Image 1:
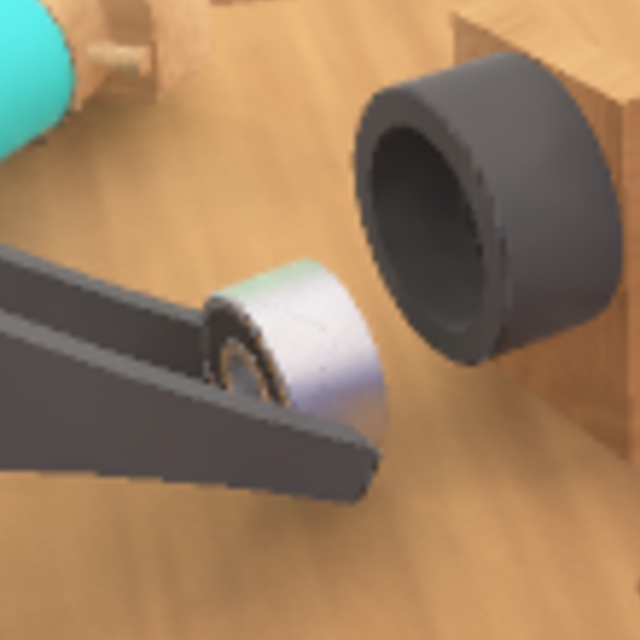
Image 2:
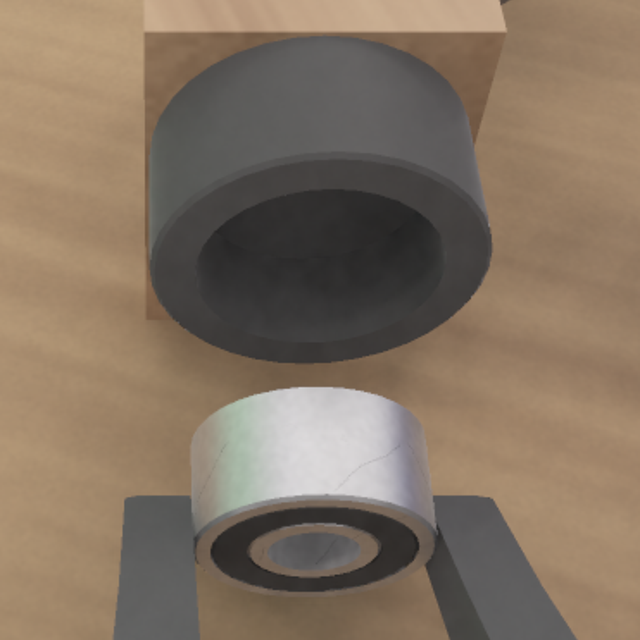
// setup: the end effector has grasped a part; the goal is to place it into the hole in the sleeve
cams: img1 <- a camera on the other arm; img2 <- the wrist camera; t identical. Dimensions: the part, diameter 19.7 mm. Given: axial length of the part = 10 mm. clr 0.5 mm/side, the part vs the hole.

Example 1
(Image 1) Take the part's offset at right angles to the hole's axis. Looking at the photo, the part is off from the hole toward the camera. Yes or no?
No
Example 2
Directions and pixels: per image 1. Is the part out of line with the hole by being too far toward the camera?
No
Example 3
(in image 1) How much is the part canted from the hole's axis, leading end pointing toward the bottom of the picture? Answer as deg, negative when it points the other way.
-1
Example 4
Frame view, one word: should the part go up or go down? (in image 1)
up
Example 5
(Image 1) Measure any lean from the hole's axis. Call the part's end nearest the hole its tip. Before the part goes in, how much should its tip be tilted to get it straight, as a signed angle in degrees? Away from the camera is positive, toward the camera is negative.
+2°
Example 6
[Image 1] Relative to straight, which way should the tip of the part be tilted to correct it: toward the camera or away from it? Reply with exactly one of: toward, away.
away
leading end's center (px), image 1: (336, 355)
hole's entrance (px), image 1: (425, 228)
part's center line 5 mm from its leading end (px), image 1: (290, 374)
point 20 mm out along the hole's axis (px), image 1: (240, 292)
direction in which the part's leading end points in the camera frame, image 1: [0.82, -0.30, 0.49]
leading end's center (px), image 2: (307, 446)
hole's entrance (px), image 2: (319, 271)
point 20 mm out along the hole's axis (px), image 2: (340, 485)
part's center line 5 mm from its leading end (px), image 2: (310, 500)
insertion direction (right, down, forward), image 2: [0.00, -0.80, 0.60]
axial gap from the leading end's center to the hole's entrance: 10.4 mm
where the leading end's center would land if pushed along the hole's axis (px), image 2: (298, 344)
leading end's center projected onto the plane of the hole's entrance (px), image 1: (428, 321)
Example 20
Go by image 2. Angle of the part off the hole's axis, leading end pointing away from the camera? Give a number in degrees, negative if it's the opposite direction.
-2
